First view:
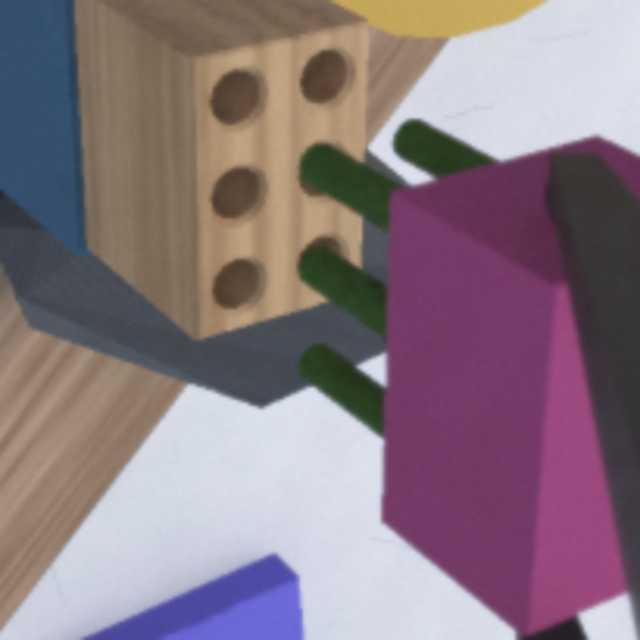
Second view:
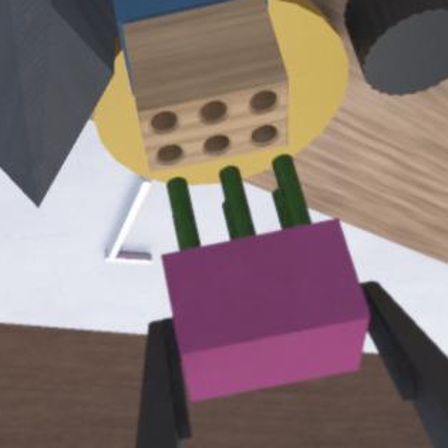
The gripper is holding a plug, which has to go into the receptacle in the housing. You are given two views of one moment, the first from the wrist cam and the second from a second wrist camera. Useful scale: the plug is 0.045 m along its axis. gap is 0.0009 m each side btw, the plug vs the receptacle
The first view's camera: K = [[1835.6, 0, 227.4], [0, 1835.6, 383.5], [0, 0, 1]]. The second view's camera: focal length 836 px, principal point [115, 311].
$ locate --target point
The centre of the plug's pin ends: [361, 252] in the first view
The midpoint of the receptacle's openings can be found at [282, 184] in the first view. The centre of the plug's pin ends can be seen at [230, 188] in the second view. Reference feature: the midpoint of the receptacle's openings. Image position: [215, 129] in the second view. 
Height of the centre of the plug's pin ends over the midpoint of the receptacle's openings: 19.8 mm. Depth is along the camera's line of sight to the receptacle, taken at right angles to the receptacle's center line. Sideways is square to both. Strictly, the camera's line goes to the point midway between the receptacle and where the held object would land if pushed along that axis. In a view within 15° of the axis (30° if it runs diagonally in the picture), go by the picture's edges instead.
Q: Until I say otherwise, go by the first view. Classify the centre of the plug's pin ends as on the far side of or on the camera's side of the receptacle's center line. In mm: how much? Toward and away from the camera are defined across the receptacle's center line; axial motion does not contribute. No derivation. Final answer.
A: camera's side, 1.5 mm

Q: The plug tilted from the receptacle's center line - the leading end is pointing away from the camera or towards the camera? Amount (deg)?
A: 0 degrees

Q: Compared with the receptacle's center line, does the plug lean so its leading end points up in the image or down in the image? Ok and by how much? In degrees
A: down, 1 degree

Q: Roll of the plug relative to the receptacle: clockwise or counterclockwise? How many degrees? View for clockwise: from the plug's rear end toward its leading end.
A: 0 degrees
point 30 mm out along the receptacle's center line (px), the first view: [430, 285]
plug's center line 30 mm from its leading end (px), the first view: [538, 364]
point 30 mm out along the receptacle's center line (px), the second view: [238, 228]
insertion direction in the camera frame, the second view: [-0.11, -0.86, 0.50]
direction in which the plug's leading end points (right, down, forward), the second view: [-0.13, -0.86, 0.49]
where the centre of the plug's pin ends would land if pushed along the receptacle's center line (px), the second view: [215, 124]
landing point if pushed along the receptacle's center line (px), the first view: [267, 187]

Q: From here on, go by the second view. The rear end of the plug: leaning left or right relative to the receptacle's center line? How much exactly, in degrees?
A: right, 1 degree

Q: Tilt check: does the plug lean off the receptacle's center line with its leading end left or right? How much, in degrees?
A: left, 1 degree

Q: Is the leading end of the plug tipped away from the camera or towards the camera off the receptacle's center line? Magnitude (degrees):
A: towards, 1 degree
